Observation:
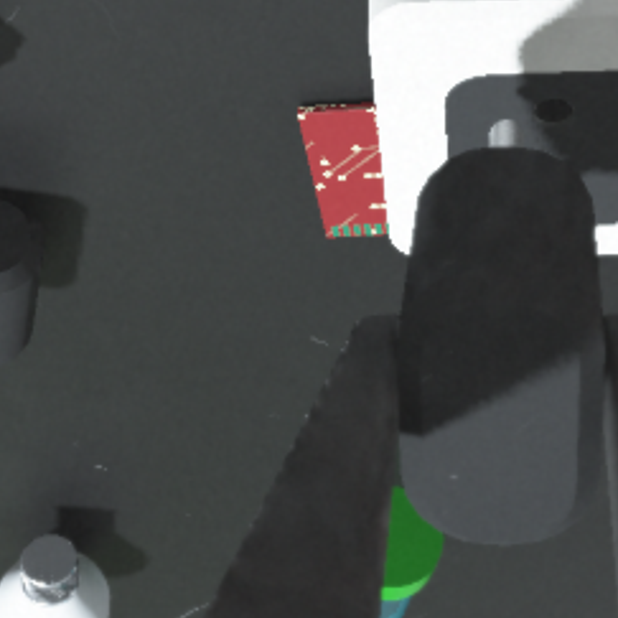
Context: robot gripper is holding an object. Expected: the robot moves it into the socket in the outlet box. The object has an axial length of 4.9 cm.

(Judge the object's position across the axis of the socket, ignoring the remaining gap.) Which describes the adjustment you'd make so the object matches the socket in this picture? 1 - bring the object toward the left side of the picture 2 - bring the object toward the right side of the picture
2
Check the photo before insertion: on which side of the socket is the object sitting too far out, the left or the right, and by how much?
The left, 6.4 mm
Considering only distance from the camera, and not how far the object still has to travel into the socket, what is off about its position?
It is too close to the camera
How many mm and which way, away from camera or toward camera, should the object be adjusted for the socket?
6.2 mm away from the camera.
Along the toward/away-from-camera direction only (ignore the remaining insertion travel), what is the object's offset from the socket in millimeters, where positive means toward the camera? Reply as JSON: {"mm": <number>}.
{"mm": 6.2}
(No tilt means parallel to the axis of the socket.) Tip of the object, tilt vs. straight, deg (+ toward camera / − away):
-27°
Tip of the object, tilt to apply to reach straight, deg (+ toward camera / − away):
27°
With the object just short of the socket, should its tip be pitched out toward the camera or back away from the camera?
Out toward the camera
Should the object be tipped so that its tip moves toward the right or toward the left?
Its tip should move toward the left.
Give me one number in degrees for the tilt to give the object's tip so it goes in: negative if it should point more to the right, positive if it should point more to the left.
+2°
